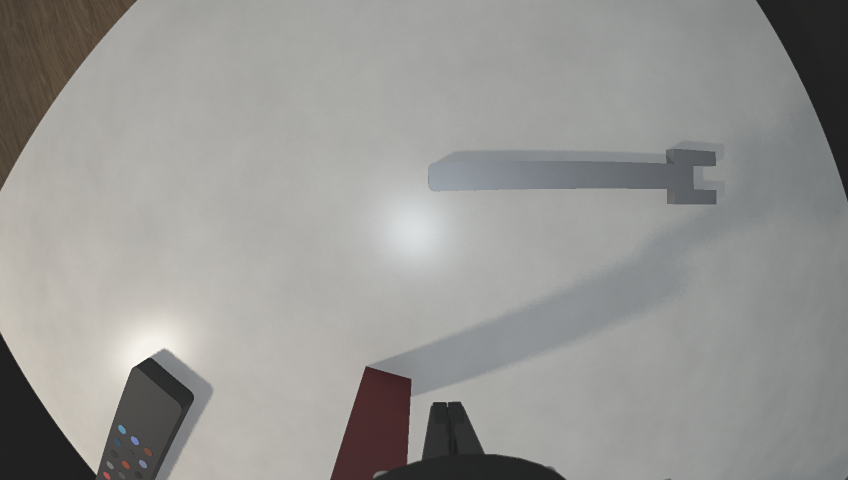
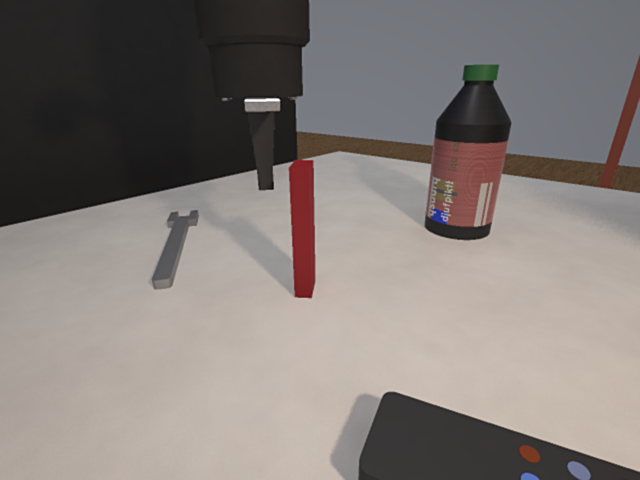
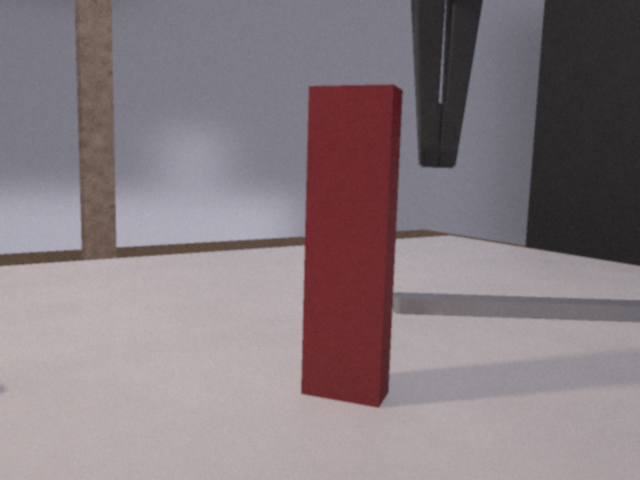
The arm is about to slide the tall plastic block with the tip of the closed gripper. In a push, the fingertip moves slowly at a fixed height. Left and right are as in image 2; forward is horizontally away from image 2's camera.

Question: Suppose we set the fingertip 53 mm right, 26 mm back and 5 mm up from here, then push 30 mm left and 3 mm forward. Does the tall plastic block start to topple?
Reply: Yes.
